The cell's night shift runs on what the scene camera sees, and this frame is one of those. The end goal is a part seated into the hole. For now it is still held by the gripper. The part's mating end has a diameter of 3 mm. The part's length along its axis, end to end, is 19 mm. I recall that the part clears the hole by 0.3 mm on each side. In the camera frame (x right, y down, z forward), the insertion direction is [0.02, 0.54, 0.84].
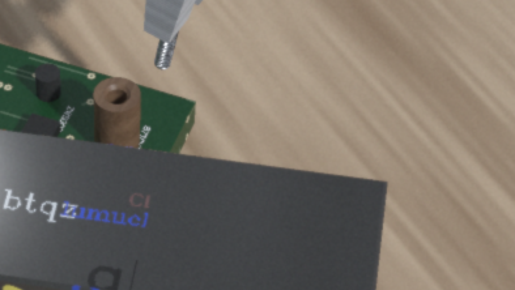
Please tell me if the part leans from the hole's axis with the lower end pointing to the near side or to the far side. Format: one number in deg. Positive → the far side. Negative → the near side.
4
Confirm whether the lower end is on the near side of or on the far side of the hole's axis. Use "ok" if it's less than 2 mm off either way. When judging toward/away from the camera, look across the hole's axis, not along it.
far side
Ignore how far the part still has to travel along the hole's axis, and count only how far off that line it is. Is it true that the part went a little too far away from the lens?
Yes
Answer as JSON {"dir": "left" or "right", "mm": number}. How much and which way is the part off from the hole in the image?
{"dir": "right", "mm": 8}
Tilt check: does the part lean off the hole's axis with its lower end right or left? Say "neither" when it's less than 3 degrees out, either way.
left
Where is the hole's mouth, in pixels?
(117, 94)
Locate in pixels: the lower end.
(162, 63)
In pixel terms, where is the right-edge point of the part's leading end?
(170, 64)
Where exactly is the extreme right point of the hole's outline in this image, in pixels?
(127, 94)
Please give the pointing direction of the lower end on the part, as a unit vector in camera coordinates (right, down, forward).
[-0.11, 0.47, 0.88]
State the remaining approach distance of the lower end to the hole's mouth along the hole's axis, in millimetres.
1 mm
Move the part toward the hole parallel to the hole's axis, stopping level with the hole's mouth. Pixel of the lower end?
(161, 69)
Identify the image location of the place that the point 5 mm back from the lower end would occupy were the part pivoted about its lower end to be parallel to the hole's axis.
(162, 43)
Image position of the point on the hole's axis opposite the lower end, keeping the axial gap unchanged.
(117, 88)
